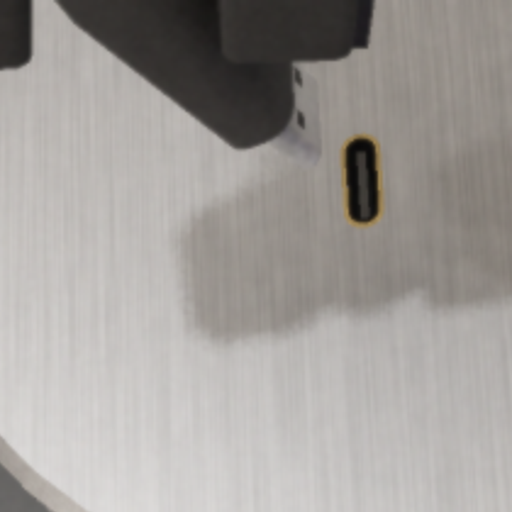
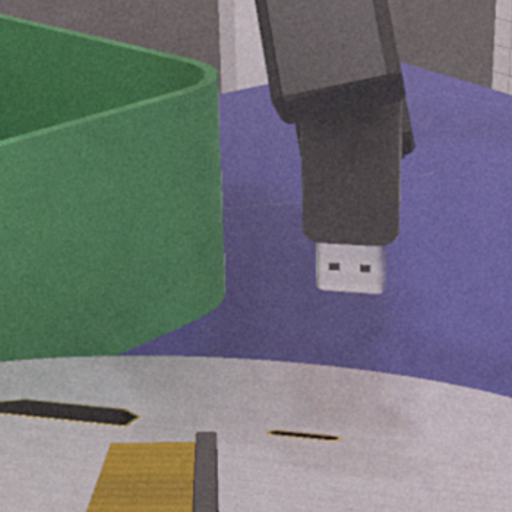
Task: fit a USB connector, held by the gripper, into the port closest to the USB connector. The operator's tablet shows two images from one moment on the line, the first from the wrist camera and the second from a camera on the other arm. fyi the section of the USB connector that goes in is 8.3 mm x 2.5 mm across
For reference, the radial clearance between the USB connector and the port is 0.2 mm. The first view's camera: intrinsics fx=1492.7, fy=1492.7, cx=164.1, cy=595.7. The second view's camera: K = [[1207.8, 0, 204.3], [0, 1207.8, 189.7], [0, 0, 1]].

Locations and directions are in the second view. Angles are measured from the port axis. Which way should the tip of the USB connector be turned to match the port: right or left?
Left
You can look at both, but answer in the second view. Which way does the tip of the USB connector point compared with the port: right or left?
Right
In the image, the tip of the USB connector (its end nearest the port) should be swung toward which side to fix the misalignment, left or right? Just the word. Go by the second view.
left
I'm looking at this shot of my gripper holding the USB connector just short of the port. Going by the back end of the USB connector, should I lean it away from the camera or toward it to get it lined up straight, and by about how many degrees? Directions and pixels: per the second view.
Away from the camera, 22°
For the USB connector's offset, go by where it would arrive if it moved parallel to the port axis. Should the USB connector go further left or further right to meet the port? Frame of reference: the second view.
left
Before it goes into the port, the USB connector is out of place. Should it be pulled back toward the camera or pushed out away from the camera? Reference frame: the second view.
Pushed out
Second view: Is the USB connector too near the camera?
Yes
